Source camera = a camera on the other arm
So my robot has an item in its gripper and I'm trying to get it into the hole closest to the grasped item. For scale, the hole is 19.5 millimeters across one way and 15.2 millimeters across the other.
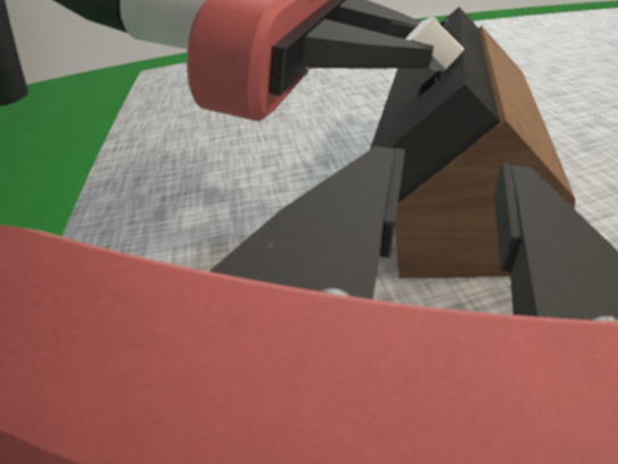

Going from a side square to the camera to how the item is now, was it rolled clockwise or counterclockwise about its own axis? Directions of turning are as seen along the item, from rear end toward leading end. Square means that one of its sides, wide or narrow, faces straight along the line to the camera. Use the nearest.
Counterclockwise
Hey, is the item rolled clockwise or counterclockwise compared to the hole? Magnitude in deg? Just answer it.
26° counterclockwise
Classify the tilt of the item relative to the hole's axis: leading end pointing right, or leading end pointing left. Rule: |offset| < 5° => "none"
none
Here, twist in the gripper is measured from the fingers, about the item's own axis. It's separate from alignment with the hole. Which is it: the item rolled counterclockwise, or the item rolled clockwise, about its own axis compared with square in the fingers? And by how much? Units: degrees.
31° counterclockwise
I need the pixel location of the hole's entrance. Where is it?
[429, 83]
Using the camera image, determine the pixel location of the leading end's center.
[448, 60]
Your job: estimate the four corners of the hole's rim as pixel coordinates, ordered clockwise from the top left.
[419, 87], [440, 68], [440, 79], [416, 99]
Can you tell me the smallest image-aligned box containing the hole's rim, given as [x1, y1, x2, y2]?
[416, 68, 440, 99]
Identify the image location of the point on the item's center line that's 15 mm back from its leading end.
[427, 39]
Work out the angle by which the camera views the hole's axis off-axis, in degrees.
79
